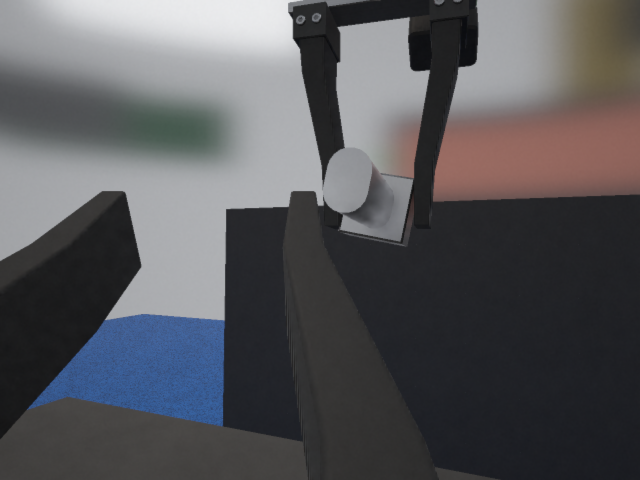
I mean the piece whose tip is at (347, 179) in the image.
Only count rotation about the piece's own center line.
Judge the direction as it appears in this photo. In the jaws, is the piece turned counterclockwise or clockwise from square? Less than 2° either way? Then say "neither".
Clockwise

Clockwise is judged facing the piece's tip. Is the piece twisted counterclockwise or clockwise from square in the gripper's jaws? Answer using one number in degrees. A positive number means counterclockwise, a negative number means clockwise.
-11.1

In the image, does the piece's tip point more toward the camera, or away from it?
Toward
